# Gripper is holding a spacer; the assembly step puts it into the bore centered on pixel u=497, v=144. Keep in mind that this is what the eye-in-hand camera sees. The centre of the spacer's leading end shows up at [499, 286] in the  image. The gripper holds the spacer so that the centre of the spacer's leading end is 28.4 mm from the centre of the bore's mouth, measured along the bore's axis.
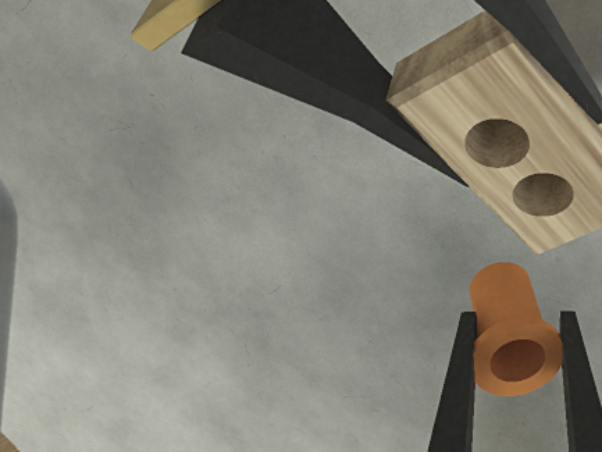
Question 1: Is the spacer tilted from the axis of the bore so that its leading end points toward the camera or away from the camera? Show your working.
If it were straight, the spacer would be seen about 54° from end-on
It's seen about 43° from end-on
Its tail end leans 54 - 43 = 11° toward the camera, so its leading end points away from the camera
Answer: Away
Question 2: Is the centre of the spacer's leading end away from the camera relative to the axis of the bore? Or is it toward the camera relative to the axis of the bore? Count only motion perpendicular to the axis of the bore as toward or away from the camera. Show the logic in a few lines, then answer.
Leading end at [499, 286], bore at [497, 144]
Gap along the axis ≈ 28.4 mm
Pushed straight in, it lands at [502, 204]
Its miss has a component of 60.4 px away from the camera
Scale that way ≈ 2.55 px/mm
Offset = 60.4 / 2.55 = 23.7 mm
Answer: Away
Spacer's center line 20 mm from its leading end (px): [514, 348]
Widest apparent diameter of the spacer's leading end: 62 px
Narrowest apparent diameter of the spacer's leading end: 47 px
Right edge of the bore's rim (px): [529, 145]
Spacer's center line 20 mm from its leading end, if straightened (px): [497, 361]
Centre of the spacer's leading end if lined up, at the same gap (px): [494, 223]
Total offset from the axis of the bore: 23.8 mm
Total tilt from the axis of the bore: 16 degrees
